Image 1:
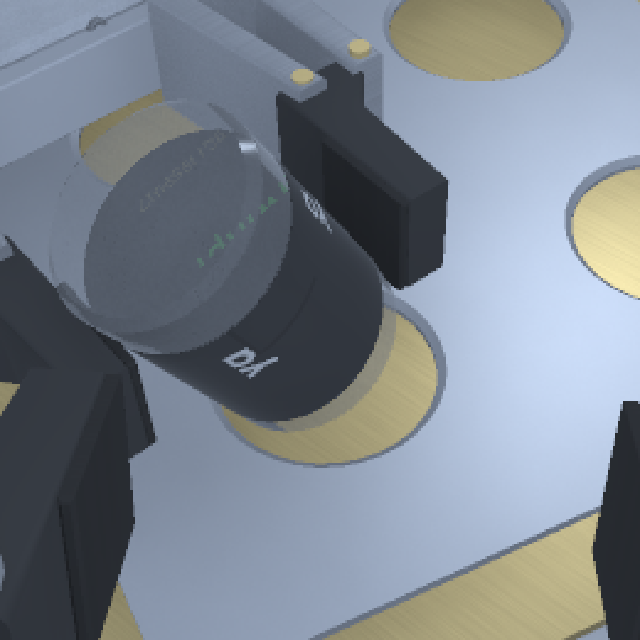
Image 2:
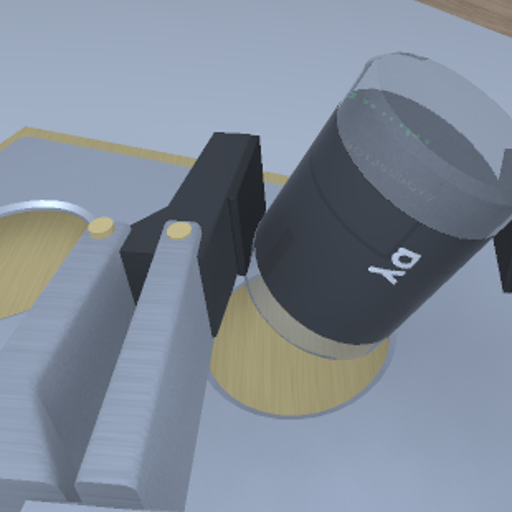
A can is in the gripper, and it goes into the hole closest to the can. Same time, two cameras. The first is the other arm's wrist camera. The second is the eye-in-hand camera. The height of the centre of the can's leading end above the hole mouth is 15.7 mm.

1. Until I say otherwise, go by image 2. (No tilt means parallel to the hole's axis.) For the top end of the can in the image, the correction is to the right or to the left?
left
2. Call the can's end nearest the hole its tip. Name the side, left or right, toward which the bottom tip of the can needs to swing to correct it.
right
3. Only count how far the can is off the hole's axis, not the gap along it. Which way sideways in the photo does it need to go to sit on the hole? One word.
left
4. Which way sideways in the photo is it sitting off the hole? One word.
right
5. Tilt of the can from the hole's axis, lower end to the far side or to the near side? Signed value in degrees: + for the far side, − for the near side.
7
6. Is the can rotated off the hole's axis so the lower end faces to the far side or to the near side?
Far side
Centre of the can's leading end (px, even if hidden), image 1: [306, 337]
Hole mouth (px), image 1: [325, 368]
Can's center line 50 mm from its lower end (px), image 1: [182, 239]
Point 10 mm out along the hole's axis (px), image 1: [324, 339]
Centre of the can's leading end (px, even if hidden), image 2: [317, 286]
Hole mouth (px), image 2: [297, 327]
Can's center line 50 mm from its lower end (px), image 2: [425, 157]
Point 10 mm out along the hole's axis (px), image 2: [296, 302]
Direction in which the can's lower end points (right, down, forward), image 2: [-0.49, 0.67, 0.55]
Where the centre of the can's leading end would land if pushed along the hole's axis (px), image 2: [318, 325]
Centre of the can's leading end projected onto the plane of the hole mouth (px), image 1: [309, 383]
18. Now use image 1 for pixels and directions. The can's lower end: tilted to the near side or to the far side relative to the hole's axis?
Far side
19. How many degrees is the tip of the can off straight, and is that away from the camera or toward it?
17°, away from the camera
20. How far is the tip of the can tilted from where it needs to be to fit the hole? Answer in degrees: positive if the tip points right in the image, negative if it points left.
+24°
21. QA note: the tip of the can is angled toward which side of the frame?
Right
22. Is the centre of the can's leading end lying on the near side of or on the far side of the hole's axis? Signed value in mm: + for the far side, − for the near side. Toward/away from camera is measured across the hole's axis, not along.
-4.0
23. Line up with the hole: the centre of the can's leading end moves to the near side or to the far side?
Far side
